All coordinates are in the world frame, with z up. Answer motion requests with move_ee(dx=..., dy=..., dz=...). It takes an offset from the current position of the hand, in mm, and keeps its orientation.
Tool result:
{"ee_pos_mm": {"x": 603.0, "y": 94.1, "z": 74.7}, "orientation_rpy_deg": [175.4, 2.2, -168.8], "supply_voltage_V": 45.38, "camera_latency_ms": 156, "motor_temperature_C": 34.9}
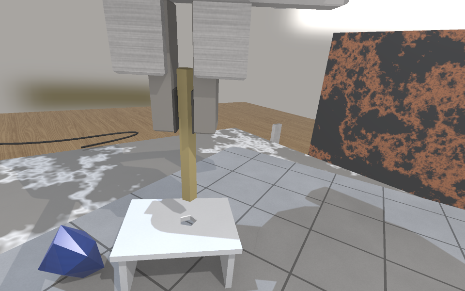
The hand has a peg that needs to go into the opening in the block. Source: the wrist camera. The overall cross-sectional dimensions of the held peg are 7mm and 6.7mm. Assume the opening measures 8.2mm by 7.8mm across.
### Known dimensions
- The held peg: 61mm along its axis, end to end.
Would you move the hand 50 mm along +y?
move_ee(dx=0.0, dy=50.0, dz=0.0)
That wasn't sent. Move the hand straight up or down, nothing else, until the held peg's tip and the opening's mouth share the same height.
move_ee(dx=0.0, dy=0.0, dz=-11.9)
